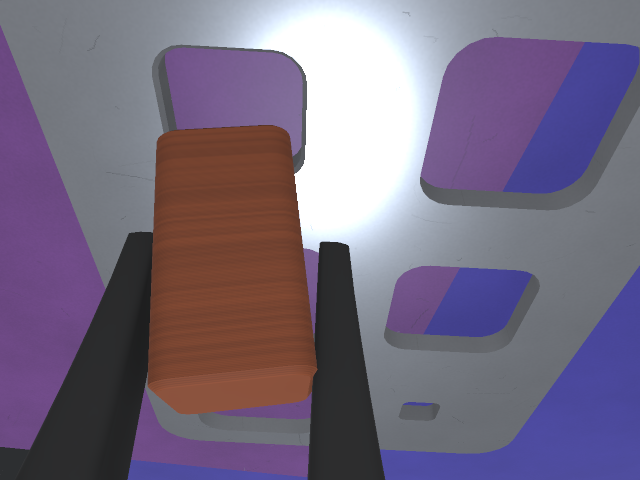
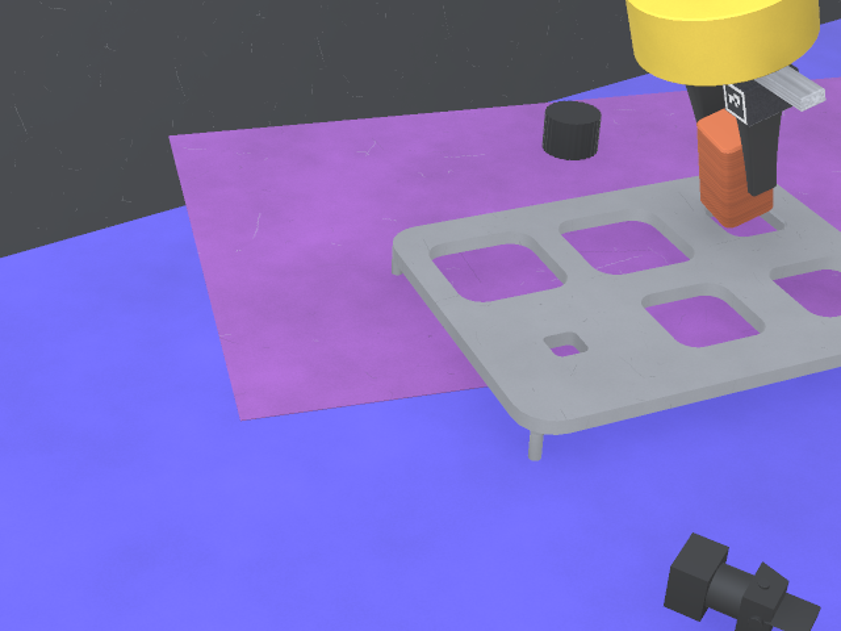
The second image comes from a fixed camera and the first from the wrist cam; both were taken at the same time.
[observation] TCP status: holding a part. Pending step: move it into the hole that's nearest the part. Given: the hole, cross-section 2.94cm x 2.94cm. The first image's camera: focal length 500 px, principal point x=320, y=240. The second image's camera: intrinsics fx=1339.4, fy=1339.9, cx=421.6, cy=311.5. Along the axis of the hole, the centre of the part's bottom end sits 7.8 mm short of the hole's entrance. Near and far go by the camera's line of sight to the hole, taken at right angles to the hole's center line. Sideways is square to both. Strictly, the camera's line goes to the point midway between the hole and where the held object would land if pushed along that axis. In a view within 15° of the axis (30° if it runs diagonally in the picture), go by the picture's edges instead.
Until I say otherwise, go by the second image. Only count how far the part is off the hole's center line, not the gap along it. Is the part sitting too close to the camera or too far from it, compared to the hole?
Too close
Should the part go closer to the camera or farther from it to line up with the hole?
Farther
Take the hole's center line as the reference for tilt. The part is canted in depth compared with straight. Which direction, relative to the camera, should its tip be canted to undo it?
Toward the camera
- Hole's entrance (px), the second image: x=745, y=217
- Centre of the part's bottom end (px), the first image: x=228, y=163
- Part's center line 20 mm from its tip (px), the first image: x=232, y=247
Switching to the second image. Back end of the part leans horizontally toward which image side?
Left
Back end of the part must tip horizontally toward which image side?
Right
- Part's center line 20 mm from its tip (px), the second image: x=735, y=172
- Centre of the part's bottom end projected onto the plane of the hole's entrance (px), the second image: x=733, y=219
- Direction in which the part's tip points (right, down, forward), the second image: [0.19, 0.64, 0.74]
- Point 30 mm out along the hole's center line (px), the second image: x=756, y=158
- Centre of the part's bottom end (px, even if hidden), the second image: x=736, y=204
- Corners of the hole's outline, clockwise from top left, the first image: x=151, y=48, x=303, y=56, x=300, y=177, x=175, y=170
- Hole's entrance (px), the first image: x=233, y=119
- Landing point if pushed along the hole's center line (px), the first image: x=234, y=143
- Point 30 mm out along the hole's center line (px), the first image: x=206, y=211
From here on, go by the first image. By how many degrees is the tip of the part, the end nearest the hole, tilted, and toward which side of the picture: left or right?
14° to the left
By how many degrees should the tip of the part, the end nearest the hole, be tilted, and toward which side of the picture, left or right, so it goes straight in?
14° to the right
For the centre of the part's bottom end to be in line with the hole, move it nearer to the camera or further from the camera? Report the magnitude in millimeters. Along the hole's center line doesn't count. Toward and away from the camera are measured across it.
6 mm nearer
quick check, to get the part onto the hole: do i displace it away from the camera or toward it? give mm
toward the camera, 6 mm
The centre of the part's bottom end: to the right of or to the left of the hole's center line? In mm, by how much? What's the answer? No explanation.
2 mm right
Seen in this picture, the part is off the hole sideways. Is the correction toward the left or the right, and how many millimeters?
Toward the left, 2 mm
